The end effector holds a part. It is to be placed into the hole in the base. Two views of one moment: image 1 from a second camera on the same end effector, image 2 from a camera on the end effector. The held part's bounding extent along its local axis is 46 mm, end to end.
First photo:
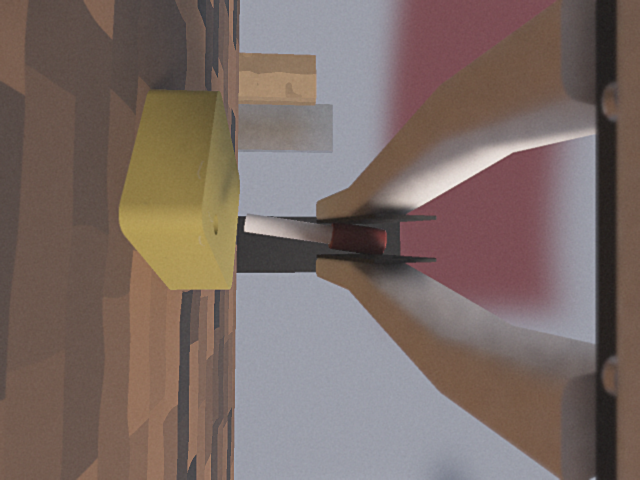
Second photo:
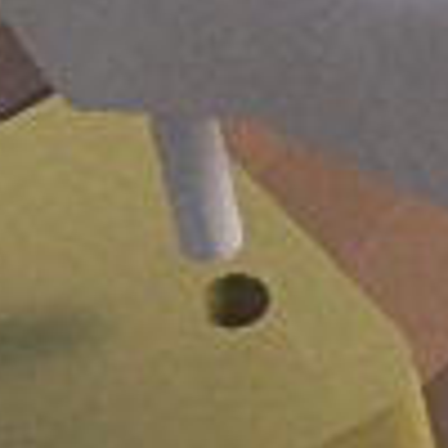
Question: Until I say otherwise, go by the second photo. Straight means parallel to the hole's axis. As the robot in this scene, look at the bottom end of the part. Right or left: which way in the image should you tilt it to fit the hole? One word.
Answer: right
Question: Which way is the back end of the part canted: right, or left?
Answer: It's canted right.
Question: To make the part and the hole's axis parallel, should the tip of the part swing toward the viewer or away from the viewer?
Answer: Away
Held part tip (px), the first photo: (245, 222)
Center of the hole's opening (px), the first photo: (215, 224)
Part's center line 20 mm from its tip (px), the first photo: (307, 231)
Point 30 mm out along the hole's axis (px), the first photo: (309, 224)
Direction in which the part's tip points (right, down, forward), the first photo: [-0.98, -0.14, -0.12]
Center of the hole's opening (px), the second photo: (234, 300)
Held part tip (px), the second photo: (210, 241)
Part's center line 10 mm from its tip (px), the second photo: (190, 157)
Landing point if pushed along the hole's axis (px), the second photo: (230, 306)
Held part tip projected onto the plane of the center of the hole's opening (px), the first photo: (215, 222)
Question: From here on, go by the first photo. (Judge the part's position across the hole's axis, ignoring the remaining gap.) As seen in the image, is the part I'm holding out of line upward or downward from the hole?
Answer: upward
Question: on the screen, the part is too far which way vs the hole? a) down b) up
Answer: b
